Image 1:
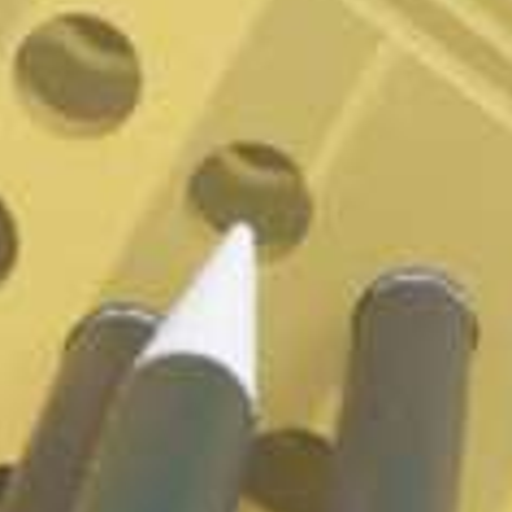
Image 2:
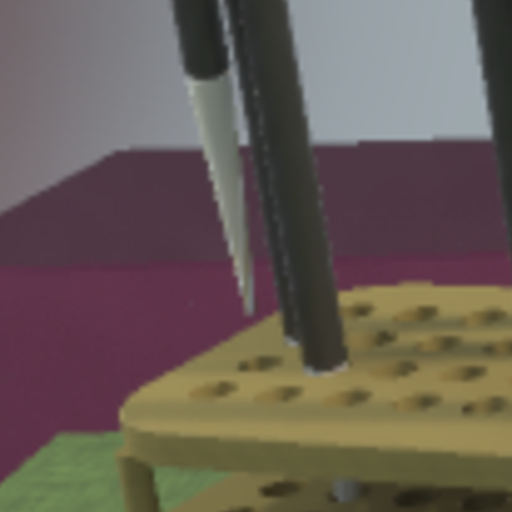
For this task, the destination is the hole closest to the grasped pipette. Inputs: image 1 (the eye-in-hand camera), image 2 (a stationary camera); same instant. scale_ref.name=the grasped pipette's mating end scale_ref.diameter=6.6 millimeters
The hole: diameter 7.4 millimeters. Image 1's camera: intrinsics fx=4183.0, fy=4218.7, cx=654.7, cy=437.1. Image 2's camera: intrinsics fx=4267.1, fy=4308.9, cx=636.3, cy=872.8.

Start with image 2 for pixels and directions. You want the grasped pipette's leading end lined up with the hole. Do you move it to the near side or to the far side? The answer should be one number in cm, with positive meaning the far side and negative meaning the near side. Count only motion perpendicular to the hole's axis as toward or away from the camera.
0.0
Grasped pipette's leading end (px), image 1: (240, 237)
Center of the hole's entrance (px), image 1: (247, 204)
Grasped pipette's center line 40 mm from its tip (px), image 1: (176, 444)
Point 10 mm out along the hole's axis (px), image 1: (234, 247)
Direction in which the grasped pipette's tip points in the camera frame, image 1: [-0.02, -0.28, 0.96]
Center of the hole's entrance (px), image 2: (260, 363)
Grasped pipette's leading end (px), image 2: (251, 312)
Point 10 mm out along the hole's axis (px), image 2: (248, 298)
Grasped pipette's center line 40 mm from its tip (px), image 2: (202, 41)
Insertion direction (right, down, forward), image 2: [0.14, 0.90, 0.40]
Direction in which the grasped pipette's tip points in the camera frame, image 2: [0.14, 0.90, 0.40]
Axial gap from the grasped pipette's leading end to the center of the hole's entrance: 0.8 cm
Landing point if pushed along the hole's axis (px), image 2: (260, 363)
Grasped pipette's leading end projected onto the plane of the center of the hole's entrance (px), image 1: (251, 204)
